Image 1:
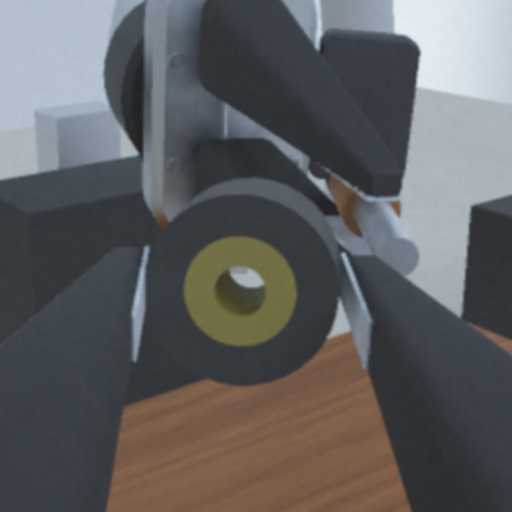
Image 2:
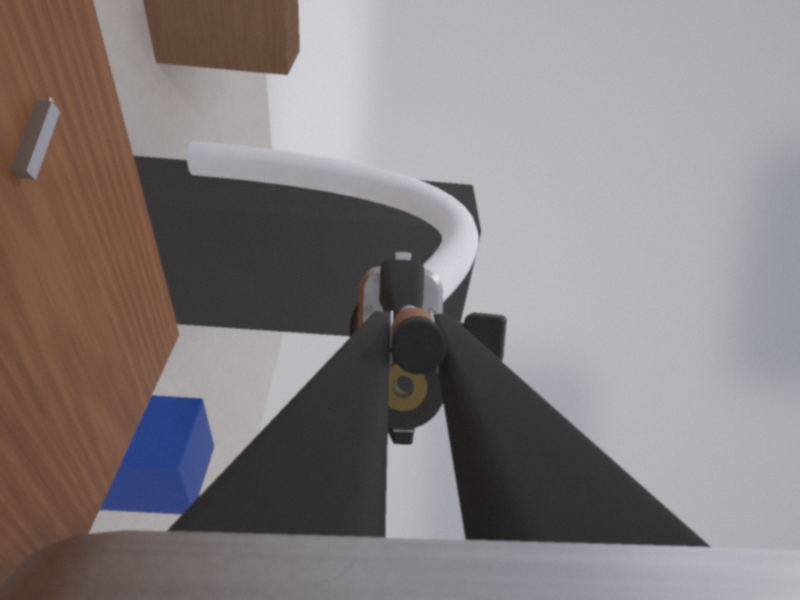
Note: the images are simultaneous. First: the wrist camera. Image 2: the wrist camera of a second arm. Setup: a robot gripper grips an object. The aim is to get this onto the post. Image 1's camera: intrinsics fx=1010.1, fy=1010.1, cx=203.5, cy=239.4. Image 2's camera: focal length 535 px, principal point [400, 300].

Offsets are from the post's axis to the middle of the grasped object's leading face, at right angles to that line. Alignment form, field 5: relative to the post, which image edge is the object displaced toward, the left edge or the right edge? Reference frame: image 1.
Left edge
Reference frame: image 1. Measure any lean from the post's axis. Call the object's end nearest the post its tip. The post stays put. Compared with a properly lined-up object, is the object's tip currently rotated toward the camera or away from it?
The tip is rotated 9° away from the camera.
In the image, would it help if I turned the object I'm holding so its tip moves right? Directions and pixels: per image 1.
No
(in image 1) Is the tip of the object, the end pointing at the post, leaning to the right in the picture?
Yes
